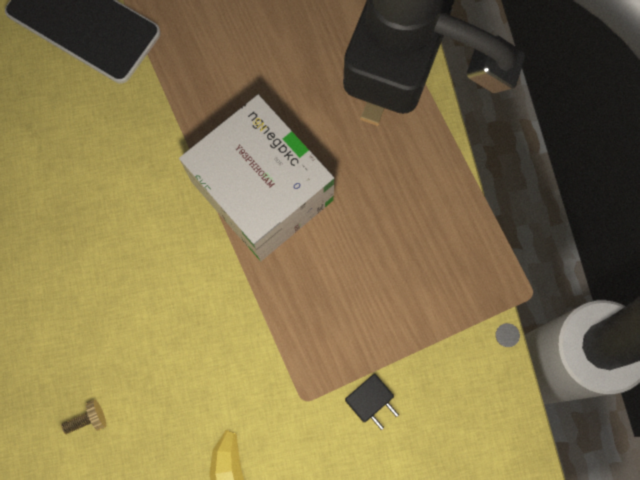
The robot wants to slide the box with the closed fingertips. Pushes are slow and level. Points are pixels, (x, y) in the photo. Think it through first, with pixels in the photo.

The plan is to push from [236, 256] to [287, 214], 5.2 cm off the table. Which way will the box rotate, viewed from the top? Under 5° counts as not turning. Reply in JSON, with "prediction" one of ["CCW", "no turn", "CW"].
Center of mass: [259, 180]
Looking along the push, its line passes 4.7 cm right of the center of mass.
Pushing on the right turns it counterclockwise.
Answer: {"prediction": "CCW"}
